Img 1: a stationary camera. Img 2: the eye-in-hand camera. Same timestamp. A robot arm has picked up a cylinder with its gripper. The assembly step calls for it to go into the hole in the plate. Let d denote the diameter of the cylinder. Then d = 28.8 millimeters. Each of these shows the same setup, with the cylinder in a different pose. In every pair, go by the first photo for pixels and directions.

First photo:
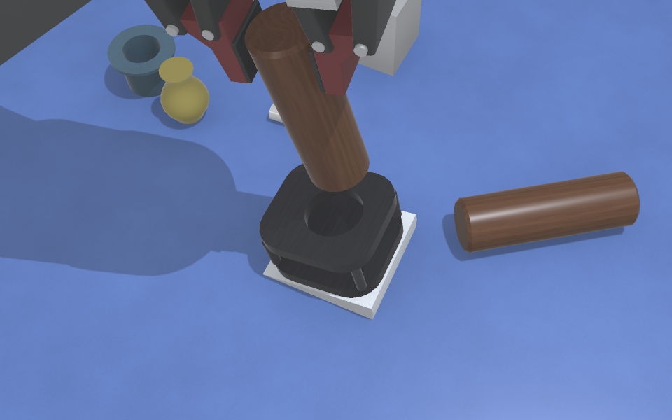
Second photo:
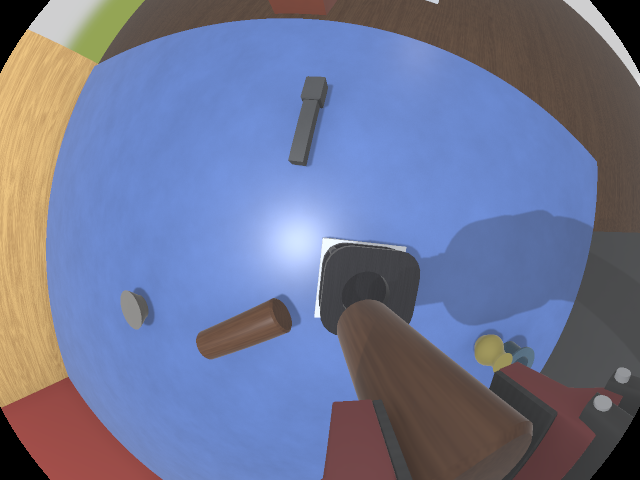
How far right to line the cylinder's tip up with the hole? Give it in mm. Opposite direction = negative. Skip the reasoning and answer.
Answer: -9
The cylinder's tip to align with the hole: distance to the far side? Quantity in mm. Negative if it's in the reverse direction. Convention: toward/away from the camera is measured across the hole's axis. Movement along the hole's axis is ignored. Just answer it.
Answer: -3
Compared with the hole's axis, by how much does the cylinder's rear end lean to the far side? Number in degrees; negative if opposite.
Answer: -3
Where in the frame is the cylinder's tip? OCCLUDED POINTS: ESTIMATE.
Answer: [339, 168]
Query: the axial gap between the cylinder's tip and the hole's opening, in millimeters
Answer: 25

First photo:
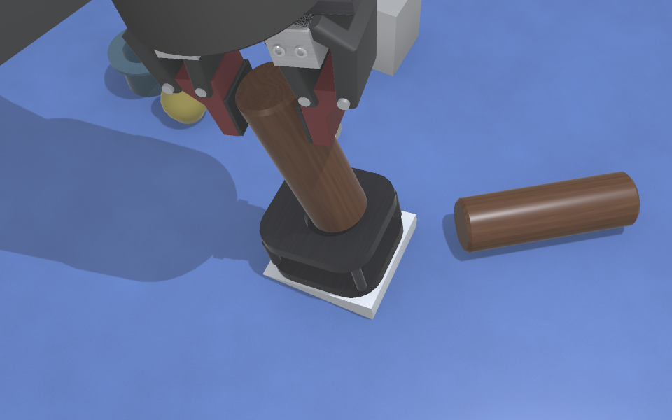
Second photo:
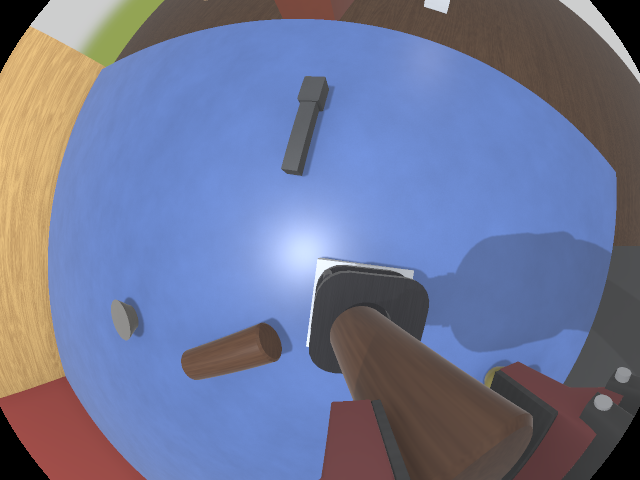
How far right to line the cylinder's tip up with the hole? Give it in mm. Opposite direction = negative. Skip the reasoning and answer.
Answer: -3
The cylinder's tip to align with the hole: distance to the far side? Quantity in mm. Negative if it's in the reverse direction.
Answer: 1
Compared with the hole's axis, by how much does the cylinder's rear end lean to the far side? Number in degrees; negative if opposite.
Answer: 0
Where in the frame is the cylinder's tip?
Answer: [339, 208]
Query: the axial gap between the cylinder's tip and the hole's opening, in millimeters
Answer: 2

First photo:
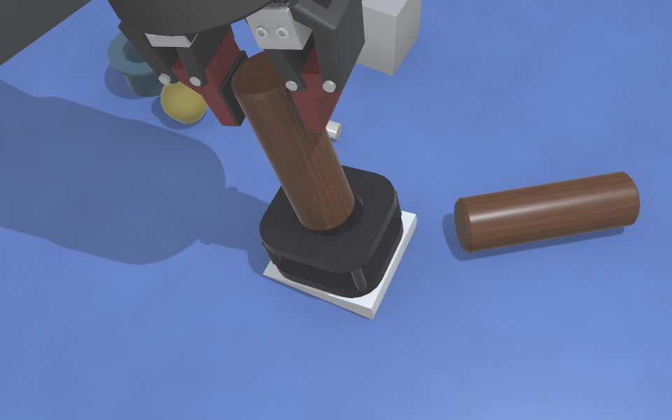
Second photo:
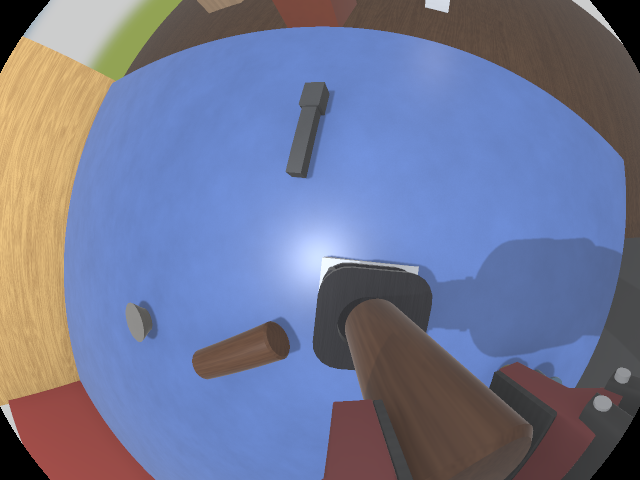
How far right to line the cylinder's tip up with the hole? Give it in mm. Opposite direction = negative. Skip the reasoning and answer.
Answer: 3
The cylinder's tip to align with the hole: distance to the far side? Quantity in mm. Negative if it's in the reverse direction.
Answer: -1
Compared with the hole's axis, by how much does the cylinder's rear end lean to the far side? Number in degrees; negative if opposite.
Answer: 3
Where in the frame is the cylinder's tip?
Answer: [326, 208]
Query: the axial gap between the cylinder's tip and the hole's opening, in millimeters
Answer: 2

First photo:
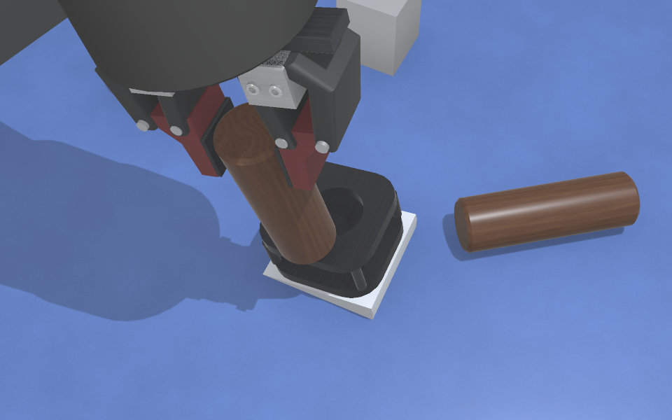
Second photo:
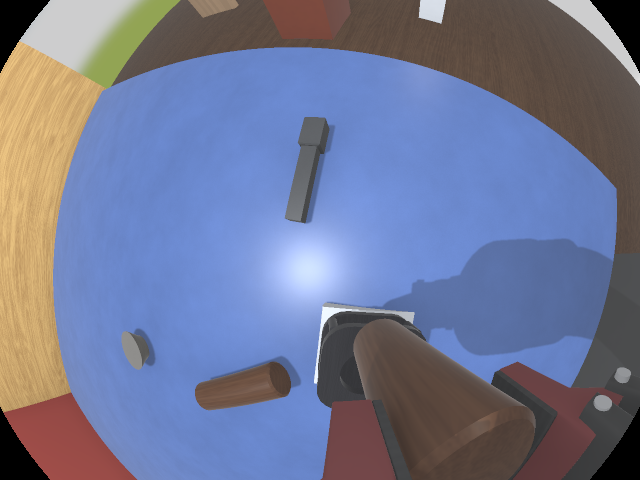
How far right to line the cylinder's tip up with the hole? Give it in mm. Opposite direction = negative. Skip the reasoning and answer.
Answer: 17
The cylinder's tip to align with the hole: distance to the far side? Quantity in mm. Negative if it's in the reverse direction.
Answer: 12
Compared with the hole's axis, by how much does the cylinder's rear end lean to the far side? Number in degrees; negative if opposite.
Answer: -7
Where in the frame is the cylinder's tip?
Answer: [307, 238]
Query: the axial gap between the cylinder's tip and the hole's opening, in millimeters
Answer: 4
